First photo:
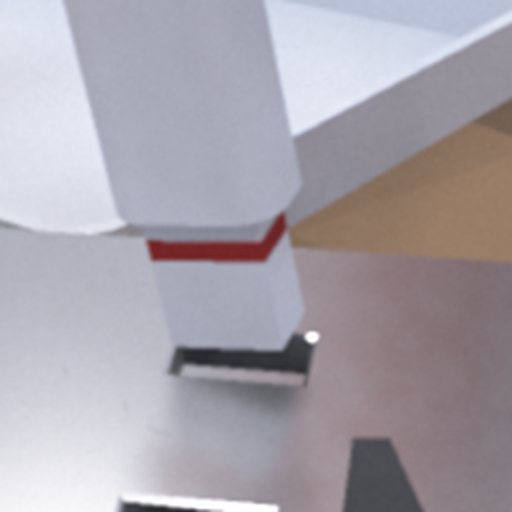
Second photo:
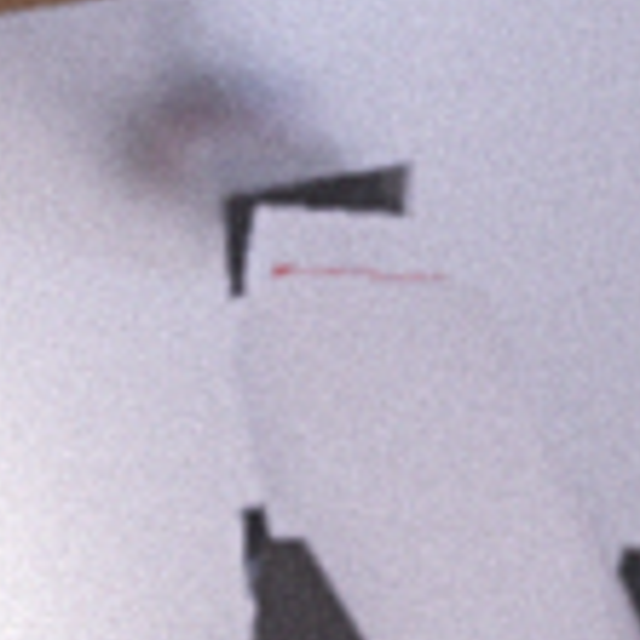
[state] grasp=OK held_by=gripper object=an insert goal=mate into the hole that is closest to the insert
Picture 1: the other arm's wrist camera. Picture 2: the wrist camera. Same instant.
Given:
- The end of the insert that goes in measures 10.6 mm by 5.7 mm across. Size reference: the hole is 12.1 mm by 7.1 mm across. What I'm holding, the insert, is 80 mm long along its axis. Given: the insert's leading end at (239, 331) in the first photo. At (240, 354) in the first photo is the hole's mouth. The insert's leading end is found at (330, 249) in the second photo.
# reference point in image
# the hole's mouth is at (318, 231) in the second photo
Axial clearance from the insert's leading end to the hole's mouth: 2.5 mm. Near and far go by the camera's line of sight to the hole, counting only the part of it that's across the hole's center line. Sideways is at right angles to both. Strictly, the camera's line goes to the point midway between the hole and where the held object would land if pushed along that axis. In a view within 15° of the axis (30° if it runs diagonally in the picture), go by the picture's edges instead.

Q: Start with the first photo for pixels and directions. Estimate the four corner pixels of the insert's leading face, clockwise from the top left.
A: (198, 313), (302, 317), (282, 350), (175, 346)
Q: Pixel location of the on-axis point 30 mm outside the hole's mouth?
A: (231, 49)
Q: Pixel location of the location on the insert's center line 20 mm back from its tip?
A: (192, 130)
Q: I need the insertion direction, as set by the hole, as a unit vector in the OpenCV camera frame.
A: [0.05, 0.86, 0.51]
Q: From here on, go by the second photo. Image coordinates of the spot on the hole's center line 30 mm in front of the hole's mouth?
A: (493, 463)
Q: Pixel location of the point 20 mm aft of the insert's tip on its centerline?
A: (383, 401)
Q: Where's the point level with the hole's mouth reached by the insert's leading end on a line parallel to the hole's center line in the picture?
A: (317, 232)
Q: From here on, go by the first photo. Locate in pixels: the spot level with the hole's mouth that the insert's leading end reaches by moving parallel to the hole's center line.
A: (239, 355)
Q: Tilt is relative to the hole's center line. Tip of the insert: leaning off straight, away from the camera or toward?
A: Toward
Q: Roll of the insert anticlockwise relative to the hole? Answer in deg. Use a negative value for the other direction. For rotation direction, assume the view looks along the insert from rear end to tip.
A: -11
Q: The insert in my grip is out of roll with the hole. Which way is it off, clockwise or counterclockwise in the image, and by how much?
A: Clockwise, by 11°.
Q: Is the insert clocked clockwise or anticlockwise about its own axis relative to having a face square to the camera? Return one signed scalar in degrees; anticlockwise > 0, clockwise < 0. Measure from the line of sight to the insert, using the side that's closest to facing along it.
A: -27
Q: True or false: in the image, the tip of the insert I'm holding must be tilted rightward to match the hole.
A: False
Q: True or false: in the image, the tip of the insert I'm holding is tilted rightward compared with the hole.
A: True
